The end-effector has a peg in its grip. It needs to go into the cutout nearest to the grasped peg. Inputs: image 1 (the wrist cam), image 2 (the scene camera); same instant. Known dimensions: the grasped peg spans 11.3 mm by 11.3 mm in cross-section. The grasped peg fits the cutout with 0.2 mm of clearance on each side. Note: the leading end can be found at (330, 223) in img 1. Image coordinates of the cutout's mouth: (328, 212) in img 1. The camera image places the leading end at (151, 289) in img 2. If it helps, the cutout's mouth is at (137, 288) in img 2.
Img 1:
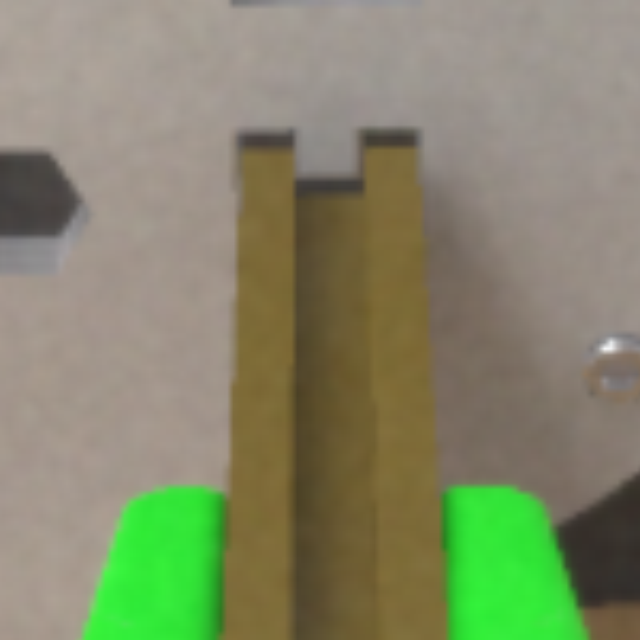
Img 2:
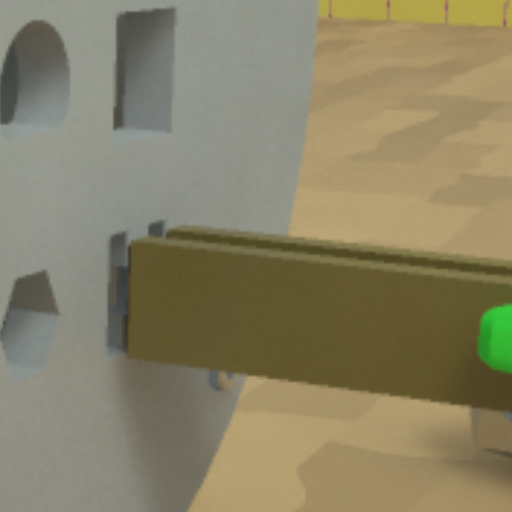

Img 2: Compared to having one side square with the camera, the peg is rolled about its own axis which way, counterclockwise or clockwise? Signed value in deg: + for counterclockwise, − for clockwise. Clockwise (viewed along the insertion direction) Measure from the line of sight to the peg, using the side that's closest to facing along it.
12
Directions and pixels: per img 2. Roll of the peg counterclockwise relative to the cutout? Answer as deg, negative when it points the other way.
0
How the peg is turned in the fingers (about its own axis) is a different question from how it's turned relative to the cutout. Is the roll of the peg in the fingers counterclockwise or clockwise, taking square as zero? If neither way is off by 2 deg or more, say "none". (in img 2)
none
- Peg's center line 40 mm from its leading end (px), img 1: (334, 581)
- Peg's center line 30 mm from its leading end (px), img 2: (447, 327)
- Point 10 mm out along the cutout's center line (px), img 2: (230, 300)
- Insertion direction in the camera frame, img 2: [-0.88, -0.16, 0.45]
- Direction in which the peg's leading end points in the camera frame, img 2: [-0.88, -0.15, 0.45]
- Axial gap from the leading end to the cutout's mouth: 1.5 mm
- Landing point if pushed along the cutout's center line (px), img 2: (137, 287)
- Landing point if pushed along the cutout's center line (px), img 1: (330, 212)
